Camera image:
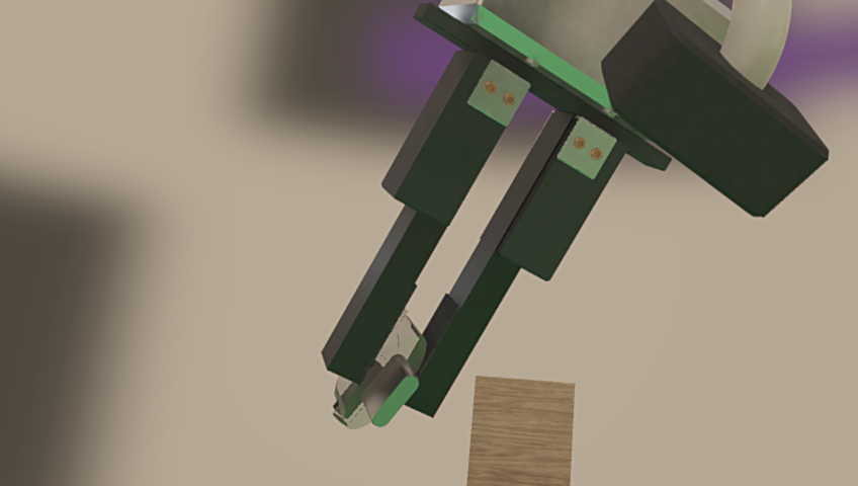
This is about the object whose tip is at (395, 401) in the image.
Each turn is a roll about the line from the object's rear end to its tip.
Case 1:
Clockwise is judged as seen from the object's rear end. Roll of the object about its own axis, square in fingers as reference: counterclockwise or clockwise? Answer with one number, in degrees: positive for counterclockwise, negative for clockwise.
10.5
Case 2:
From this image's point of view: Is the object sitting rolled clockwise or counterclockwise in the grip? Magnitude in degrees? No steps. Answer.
10.5° clockwise
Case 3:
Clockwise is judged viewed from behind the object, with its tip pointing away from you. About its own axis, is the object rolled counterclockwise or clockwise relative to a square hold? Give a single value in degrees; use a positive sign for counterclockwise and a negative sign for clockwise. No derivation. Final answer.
10.5
